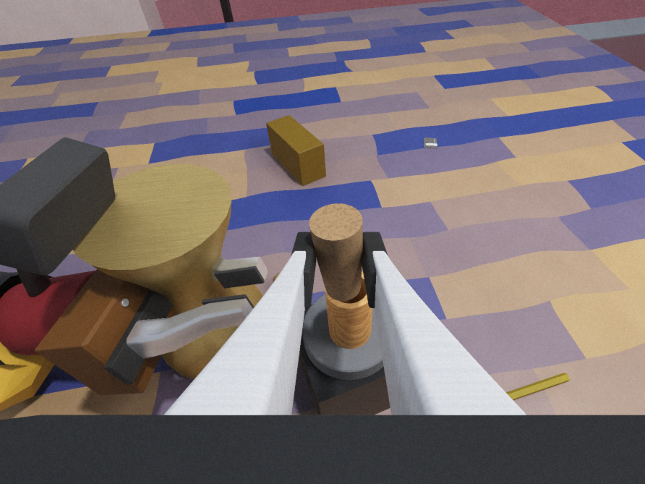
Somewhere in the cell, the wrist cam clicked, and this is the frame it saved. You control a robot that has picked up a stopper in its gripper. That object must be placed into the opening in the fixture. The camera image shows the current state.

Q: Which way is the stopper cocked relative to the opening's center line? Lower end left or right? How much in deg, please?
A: Right, 3°
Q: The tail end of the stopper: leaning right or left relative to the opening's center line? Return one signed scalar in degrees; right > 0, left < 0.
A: -3
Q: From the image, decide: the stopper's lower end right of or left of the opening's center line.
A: Left
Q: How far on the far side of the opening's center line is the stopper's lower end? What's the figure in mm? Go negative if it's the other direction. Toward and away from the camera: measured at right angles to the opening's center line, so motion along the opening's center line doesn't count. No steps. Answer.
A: -14.7
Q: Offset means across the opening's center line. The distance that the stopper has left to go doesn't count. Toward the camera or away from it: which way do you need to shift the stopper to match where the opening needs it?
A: Away
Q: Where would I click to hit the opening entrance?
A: (349, 287)
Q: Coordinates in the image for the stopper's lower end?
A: (343, 286)
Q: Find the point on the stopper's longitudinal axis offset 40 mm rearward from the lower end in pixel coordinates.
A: (336, 226)
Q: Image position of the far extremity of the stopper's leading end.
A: (342, 272)
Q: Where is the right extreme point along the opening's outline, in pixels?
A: (367, 287)
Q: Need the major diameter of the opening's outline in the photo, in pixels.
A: 37 px
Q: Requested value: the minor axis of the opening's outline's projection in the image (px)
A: 30 px
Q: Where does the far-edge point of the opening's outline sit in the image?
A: (348, 273)
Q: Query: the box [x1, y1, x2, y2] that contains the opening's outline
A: [330, 273, 367, 303]
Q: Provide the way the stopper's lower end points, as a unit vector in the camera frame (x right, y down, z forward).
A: [0.08, 0.68, 0.73]
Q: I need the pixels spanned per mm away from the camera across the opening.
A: 1.5
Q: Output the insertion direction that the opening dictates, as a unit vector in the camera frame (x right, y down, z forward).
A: [0.04, 0.67, 0.74]
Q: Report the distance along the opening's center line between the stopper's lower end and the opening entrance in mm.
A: 21.8 mm
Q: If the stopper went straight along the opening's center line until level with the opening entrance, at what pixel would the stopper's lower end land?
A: (344, 311)
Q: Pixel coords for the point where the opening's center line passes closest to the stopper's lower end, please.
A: (348, 262)
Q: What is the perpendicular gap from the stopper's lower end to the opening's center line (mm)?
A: 15.1 mm
